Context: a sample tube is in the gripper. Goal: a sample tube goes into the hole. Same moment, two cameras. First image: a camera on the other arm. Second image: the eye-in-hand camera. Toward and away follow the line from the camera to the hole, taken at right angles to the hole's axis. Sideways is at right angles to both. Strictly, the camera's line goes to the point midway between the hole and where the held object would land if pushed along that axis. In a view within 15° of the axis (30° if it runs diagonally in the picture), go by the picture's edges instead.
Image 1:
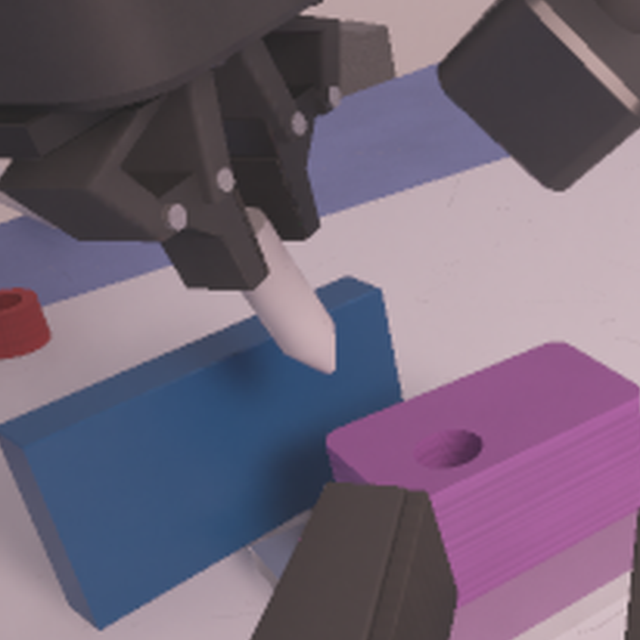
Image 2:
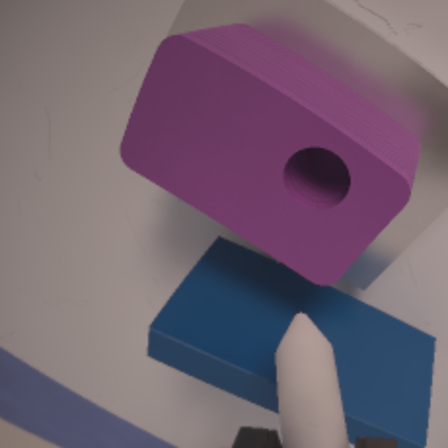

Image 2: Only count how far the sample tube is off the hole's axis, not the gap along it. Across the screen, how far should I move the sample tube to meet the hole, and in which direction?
12.9 mm to the left

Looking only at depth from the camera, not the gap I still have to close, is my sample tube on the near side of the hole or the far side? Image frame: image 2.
It's on the far side.

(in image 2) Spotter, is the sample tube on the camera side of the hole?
No

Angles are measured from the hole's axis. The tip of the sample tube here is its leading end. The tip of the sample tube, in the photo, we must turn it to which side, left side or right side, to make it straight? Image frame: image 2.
right
